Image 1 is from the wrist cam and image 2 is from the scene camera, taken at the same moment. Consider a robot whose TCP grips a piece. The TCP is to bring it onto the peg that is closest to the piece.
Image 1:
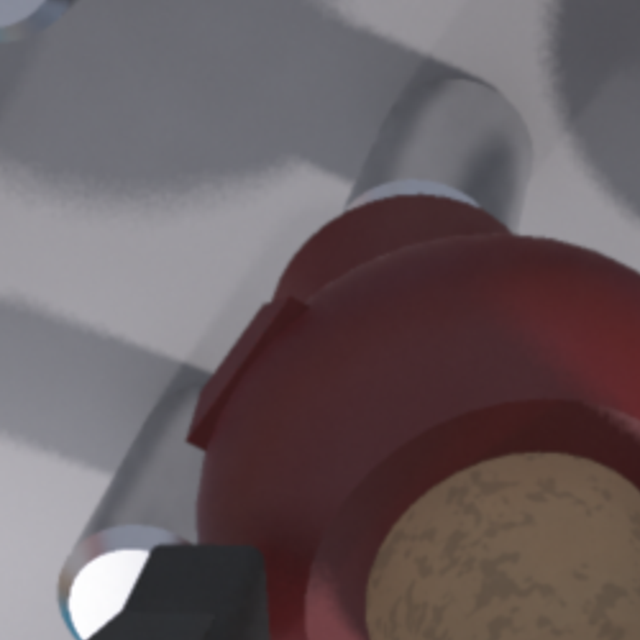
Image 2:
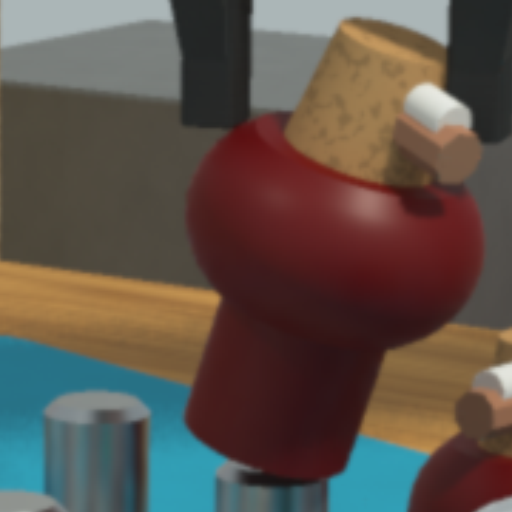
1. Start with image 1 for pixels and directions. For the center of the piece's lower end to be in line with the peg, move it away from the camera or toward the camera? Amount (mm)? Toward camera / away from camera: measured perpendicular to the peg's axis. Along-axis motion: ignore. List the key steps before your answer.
Image 1: leading end at (407, 321), peg at (414, 272)
Image 2: leading end at (265, 441), peg at (272, 461)
Let g be the gap along the axis, d the offset away from image 1's camera, and s the offset to the right in image 1
s ≈ 0.9 mm
In image 1 it looks 4.9 mm out along the axis: 0.38 g + 0.92 d = 4.9
In image 2 it looks 3.4 mm out along the axis: 0.97 g - 0.2 d - 0.14 s = 3.4
Solving: g = 4.4 mm, d = 3.5 mm
So: 3.5 mm toward

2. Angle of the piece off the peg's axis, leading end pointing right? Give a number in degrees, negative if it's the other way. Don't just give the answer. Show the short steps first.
Leading end at (407, 321)
50 mm back along its center line: (519, 586)
If it were straight, that would be at (325, 568)
The difference has a component of 189.9 px right
At about 12.65 px/mm, that's 189.9 / 12.65 = 15.0 mm
Its rear end leans asin(15.0 / 50) = 17° that way, so its leading end points left
So: -17
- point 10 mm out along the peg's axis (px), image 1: (402, 309)
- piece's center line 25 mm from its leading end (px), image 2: (311, 301)
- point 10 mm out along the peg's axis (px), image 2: (274, 402)
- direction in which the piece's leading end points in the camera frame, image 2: [-0.26, 0.87, 0.43]
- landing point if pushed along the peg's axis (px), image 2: (264, 466)
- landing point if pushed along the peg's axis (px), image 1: (412, 305)

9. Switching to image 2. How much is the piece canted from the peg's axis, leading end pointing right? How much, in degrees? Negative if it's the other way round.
-16

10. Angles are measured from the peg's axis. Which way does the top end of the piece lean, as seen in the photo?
Right
